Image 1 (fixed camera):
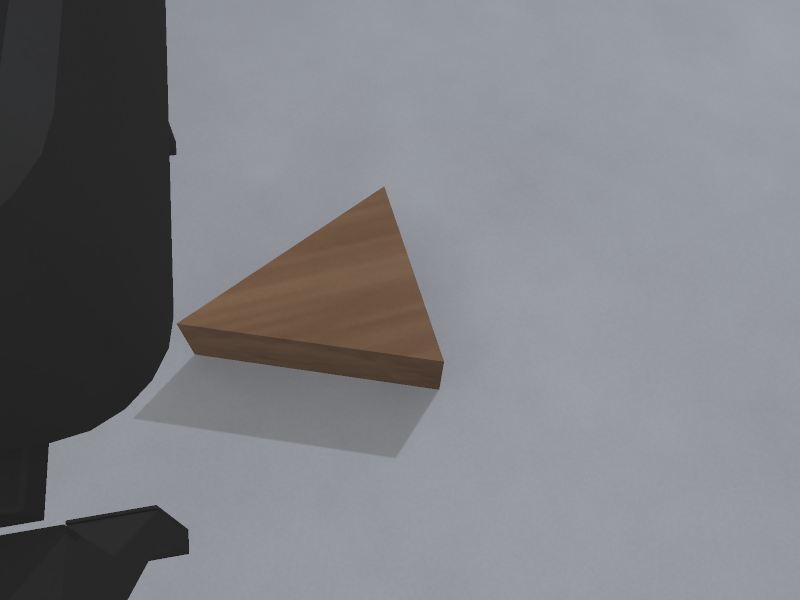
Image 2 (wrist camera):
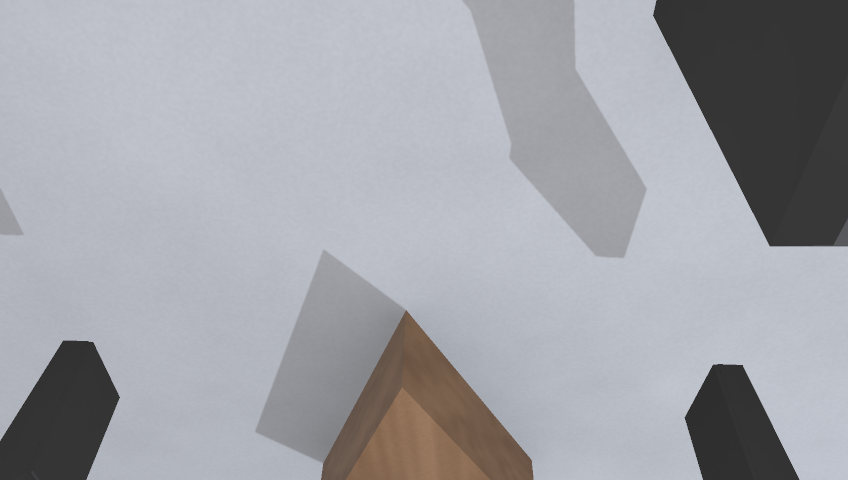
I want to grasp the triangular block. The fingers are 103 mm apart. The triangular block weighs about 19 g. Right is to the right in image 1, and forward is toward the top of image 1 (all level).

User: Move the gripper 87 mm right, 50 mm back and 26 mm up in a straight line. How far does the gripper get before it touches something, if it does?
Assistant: All the way
